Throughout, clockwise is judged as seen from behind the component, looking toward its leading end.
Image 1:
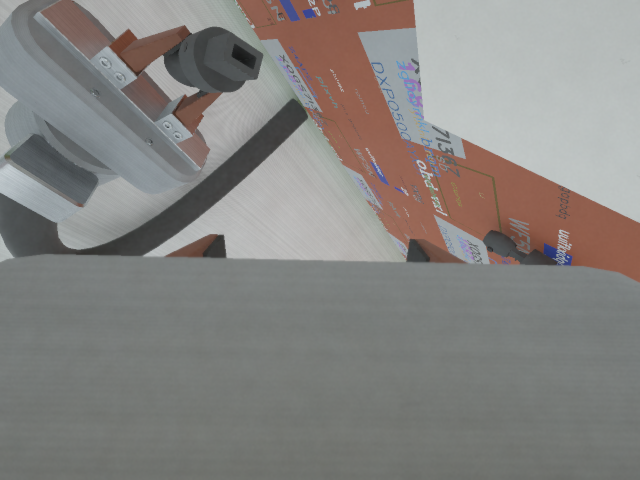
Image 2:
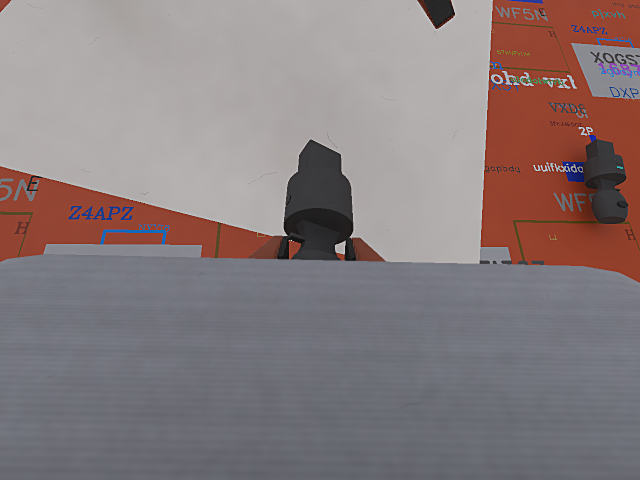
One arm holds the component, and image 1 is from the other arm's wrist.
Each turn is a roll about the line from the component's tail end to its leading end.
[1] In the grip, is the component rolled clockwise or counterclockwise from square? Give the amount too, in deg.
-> Clockwise, 30 deg

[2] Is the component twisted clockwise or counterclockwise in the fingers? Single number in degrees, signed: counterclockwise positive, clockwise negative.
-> -30
